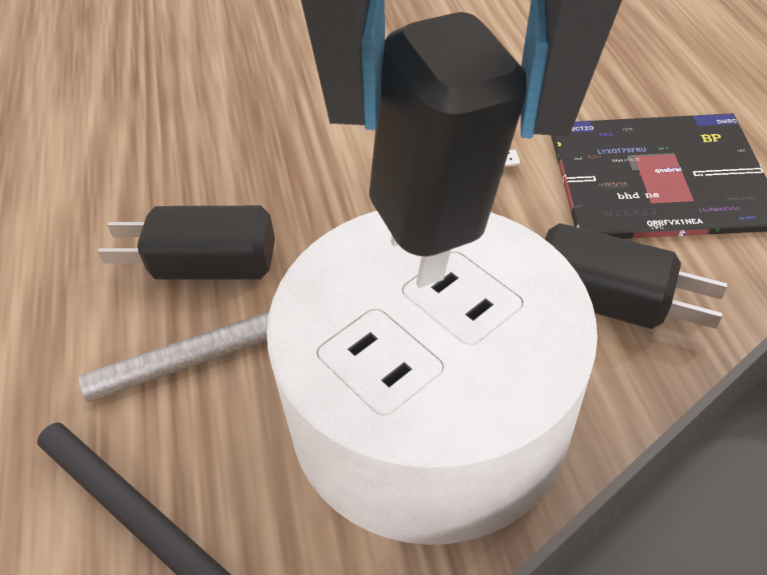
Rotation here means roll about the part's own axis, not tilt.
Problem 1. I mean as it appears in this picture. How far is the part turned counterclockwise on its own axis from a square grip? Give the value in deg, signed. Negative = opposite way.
31.6

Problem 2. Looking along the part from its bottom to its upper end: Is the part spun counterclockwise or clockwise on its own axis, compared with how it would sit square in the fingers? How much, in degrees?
Clockwise, 31.6°

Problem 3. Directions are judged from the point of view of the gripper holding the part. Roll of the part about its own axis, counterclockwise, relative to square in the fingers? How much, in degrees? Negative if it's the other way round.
31.6
